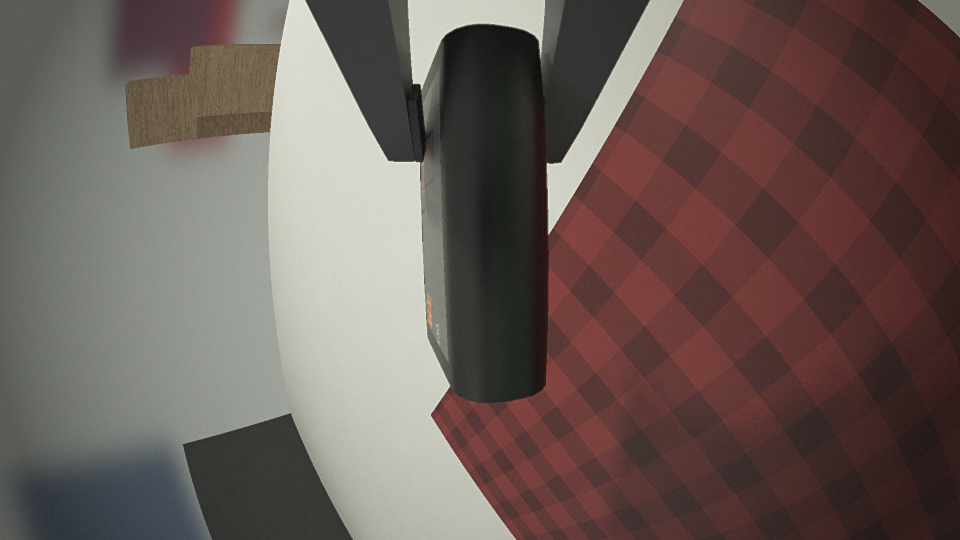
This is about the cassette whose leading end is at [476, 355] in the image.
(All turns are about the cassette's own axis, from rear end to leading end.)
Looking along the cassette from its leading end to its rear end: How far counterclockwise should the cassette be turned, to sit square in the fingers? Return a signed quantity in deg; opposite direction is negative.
+15.5
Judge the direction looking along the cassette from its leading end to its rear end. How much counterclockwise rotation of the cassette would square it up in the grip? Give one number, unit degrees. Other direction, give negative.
+15.5
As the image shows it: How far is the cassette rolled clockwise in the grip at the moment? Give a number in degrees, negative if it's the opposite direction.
-15.5
